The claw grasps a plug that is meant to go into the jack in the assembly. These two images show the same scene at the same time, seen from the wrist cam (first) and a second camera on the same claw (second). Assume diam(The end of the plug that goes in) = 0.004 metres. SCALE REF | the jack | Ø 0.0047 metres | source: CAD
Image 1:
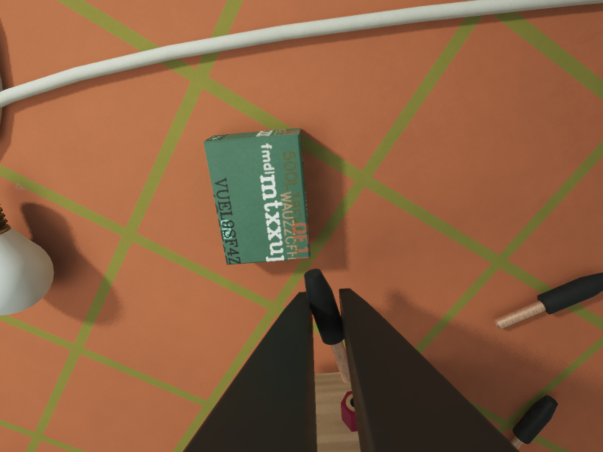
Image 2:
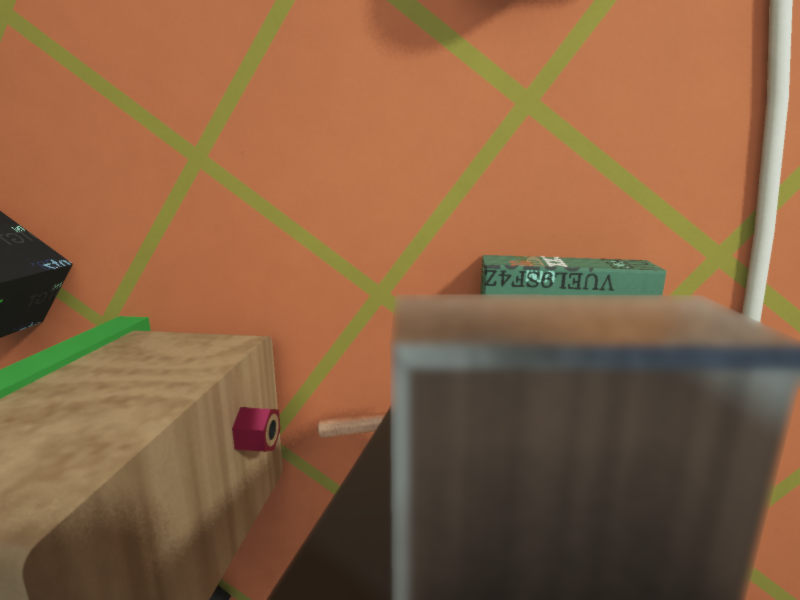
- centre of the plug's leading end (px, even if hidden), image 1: (348, 379)
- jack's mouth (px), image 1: (357, 402)
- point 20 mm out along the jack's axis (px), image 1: (354, 355)
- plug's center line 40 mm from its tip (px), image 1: (312, 274)
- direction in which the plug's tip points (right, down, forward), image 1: [0.30, 0.88, 0.36]
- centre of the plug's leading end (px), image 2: (319, 429)
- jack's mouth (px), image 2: (272, 429)
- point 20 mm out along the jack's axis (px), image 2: (354, 435)
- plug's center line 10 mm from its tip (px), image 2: (361, 424)
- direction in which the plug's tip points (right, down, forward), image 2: [-0.97, 0.16, 0.18]
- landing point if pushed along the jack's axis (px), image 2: (268, 425)
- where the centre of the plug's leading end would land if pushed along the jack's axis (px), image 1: (350, 407)
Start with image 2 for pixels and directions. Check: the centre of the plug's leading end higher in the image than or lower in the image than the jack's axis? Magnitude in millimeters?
higher, 0.9 mm
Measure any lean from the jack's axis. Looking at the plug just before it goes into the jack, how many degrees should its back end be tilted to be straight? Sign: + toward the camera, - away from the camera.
-6°
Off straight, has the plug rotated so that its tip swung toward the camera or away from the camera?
Away from the camera
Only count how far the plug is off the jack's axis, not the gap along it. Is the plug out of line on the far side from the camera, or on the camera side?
On the camera side, 2.9 mm.
